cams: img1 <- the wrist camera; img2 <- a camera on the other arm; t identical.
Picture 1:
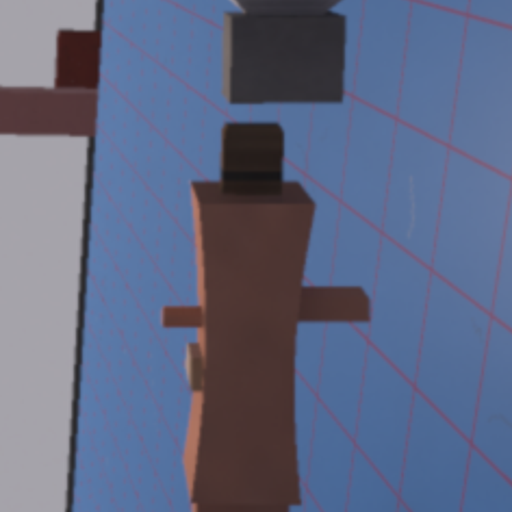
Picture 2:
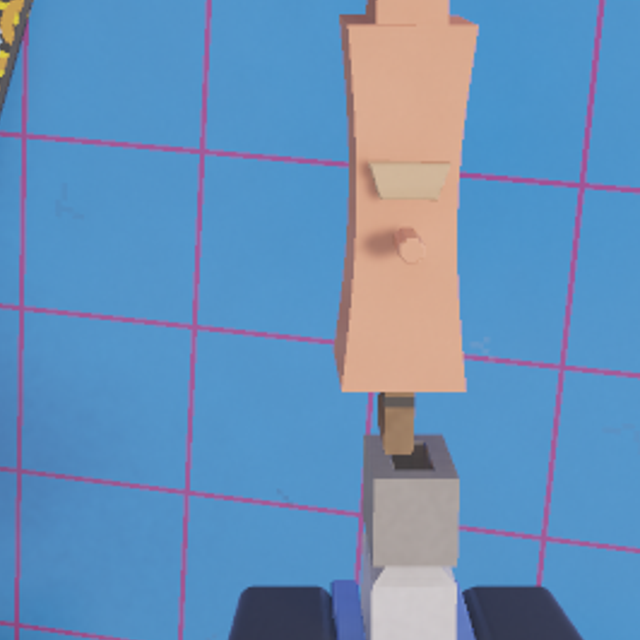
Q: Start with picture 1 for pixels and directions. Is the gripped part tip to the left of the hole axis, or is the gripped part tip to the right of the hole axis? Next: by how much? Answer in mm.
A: 1.8 mm left
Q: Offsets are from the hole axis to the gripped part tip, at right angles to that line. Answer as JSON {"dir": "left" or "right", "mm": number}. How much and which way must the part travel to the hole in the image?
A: {"dir": "right", "mm": 1.8}
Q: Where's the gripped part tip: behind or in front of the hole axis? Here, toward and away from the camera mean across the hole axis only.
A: in front
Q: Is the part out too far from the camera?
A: No
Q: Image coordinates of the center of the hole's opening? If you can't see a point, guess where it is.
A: (280, 98)
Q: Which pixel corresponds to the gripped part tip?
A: (252, 124)
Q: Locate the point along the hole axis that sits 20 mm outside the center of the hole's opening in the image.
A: (272, 368)
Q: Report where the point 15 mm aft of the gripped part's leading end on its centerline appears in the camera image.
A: (245, 329)
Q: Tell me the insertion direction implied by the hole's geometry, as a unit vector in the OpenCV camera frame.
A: [-0.01, -0.97, -0.22]
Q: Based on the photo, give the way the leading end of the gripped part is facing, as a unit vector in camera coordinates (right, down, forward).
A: [0.00, -0.97, -0.23]
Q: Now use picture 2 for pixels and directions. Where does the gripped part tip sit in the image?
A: (395, 443)
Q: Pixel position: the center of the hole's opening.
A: (409, 455)
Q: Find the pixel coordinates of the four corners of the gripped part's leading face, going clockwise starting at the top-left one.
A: (379, 432), (404, 432), (411, 454), (385, 454)
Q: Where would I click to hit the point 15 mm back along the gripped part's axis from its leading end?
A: (400, 212)
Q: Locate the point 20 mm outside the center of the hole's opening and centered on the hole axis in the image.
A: (415, 152)
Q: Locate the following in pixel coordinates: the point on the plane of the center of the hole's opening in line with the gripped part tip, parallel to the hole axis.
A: (394, 468)
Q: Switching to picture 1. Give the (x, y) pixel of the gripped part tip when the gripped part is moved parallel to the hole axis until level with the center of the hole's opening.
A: (253, 100)
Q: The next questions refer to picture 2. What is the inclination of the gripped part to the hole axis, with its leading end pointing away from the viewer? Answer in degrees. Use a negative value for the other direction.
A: 0.6
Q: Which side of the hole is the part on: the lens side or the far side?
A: the lens side
